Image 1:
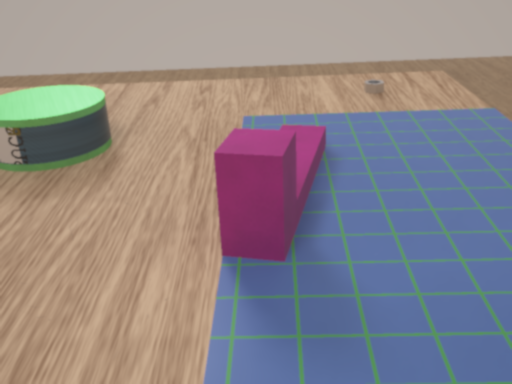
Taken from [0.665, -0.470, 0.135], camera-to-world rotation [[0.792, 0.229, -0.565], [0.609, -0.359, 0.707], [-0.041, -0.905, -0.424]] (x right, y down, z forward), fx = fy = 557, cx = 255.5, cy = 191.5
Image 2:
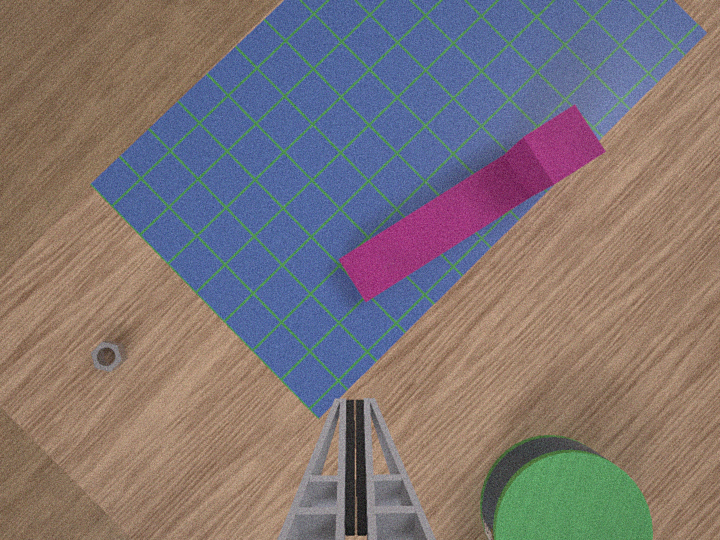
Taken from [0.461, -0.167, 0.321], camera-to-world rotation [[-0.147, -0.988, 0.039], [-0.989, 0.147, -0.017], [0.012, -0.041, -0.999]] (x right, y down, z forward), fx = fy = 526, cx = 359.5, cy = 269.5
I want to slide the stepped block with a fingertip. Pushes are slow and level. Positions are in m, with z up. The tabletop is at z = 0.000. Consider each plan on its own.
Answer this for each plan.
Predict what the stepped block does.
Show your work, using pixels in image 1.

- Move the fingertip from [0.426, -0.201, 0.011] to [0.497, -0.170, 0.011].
Center of mass: [275, 178]
Path: [225, 135] to [340, 140]
Looking along the push, its line passes 0.079 m left of the center of mass.
Pushing on the left turns it clockwise.
Answer: It slides, and turns clockwise by about 25° (seen from above).

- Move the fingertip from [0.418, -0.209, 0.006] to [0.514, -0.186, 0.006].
Center of mass: [275, 178]
Path: [209, 143] to [352, 160]
Looking along the push, its line passes 0.063 m left of the center of mass.
Pushing on the left turns it clockwise.
Answer: It slides, and turns clockwise by about 30° (seen from above).

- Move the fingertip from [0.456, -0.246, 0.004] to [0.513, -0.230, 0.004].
Center of mass: [275, 178]
Path: [215, 175] to [311, 187]
Looking along the push, its line passes 0.020 m left of the center of mass.
Pushing on the left turns it clockwise.
Answer: It slides, and turns clockwise by about 30° (seen from above).

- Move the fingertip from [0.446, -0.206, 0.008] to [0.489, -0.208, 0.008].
Center of mass: [275, 178]
Path: [244, 147] to [297, 161]
Looking along the push, its line passes 0.043 m left of the center of mass.
Pushing on the left turns it clockwise.
Answer: It slides, and turns clockwise by about 15° (seen from above).
